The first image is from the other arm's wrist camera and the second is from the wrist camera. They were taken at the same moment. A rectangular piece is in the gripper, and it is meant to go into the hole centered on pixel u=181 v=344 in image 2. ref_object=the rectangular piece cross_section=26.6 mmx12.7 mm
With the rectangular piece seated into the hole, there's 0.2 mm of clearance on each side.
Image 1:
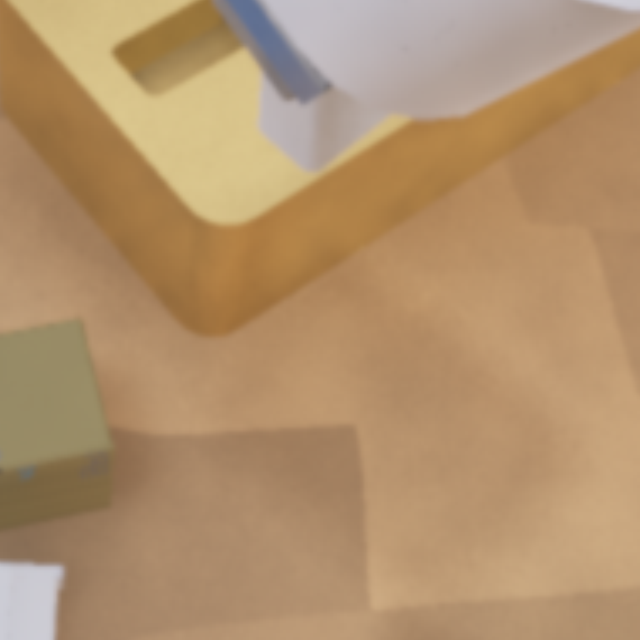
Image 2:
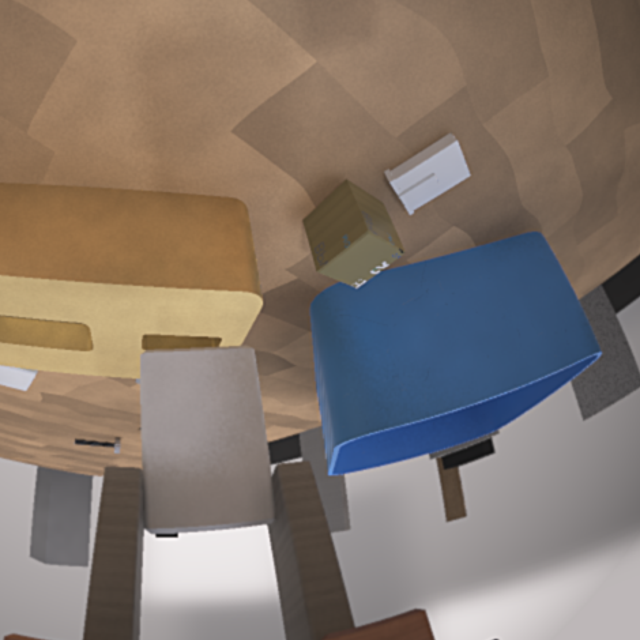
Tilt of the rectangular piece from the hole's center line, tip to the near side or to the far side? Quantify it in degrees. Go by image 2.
near side, 2°
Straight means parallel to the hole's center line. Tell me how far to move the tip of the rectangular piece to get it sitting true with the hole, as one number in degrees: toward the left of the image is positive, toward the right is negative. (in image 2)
-3°
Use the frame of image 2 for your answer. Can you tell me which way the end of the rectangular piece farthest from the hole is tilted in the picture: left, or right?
Right
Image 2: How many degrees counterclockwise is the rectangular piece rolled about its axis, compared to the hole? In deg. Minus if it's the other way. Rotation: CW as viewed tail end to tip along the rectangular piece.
+5
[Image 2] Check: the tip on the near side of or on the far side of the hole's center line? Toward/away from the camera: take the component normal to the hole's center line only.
near side
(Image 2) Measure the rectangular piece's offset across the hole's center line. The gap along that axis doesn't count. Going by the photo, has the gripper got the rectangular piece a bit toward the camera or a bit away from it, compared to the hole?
A bit toward the camera, 35.1 mm.
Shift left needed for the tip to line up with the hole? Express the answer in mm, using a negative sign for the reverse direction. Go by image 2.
+4.3
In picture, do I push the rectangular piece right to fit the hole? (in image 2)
No
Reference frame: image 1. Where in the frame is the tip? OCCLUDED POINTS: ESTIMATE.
(344, 106)
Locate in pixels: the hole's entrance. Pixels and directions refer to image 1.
(193, 38)
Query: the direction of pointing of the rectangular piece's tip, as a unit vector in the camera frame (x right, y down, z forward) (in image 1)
[0.02, 0.54, 0.84]
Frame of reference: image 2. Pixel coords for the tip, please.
(196, 356)
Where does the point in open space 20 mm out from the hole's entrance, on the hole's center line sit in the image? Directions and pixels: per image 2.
(181, 399)
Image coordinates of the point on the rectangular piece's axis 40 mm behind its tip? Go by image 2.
(209, 524)
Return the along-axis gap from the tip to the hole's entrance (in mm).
20.5 mm
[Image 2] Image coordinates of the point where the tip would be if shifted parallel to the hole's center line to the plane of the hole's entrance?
(194, 286)
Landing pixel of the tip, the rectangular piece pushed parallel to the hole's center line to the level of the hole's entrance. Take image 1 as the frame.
(327, 179)
